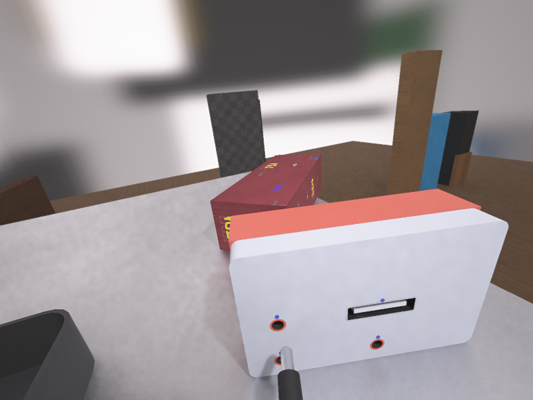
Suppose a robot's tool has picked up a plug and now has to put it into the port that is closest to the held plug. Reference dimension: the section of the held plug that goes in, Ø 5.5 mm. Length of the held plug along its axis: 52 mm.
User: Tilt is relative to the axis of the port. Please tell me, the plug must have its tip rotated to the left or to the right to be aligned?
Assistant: To the left.

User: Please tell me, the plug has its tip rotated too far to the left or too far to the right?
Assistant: Too far to the right.

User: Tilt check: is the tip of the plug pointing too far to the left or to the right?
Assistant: right

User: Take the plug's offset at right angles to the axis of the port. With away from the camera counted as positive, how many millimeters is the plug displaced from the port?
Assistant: 5.3 mm

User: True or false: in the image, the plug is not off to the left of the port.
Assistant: True

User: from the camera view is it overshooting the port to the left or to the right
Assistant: to the right
